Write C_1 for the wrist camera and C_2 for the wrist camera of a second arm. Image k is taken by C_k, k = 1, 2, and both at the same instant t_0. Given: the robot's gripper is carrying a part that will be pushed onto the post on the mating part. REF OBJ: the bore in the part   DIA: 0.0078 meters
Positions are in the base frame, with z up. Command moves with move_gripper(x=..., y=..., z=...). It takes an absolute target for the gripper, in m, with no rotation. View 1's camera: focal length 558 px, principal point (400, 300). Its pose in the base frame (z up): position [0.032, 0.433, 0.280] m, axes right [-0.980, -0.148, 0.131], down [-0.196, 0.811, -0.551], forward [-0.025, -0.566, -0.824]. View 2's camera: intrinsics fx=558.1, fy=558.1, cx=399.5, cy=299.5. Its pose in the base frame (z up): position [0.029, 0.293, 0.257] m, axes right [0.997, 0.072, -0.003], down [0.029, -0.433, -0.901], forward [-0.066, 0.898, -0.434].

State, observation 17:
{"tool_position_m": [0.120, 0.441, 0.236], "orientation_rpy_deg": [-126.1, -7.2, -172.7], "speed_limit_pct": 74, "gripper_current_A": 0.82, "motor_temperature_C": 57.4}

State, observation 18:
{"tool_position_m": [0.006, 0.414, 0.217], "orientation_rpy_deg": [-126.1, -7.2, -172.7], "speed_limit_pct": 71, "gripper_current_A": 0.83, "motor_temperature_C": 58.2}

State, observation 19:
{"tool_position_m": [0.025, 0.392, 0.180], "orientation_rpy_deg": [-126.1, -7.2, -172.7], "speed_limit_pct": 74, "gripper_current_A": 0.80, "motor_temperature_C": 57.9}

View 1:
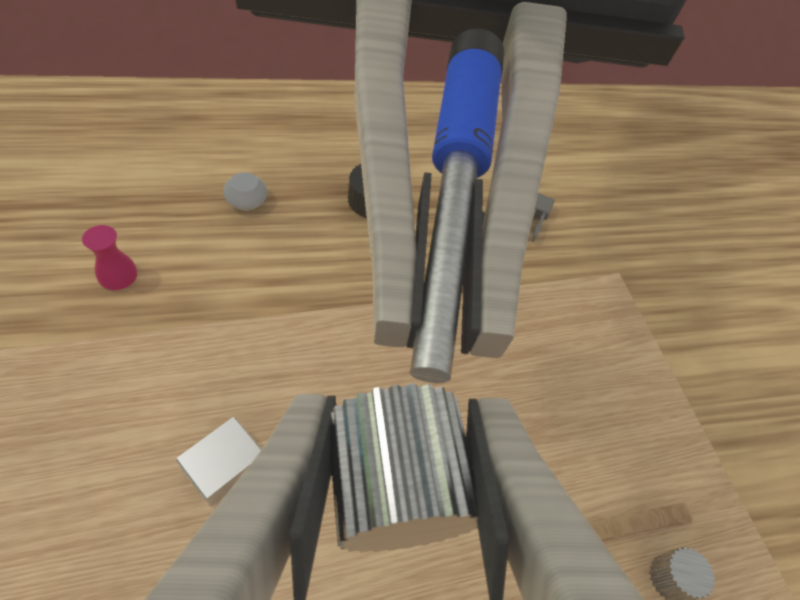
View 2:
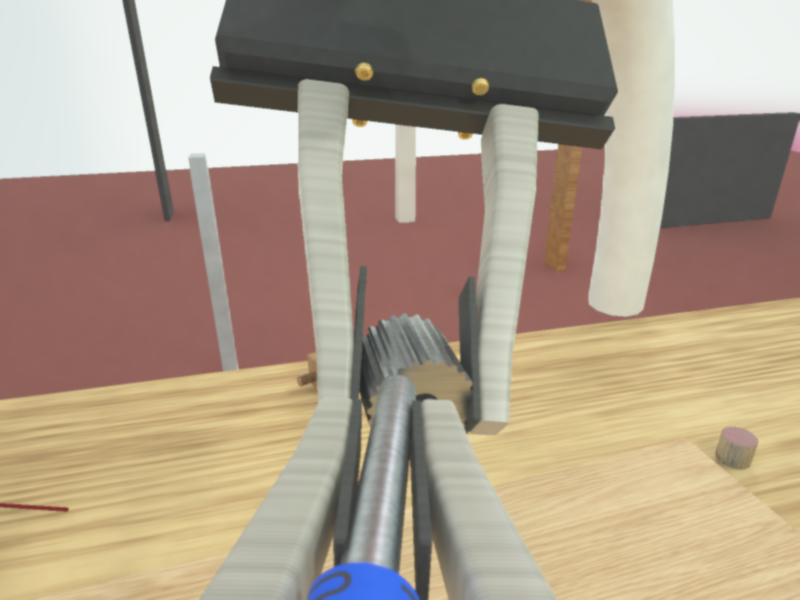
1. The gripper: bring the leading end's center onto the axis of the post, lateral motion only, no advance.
move_gripper(x=0.020, y=0.393, z=0.187)
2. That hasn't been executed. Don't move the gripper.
move_gripper(x=0.025, y=0.392, z=0.180)
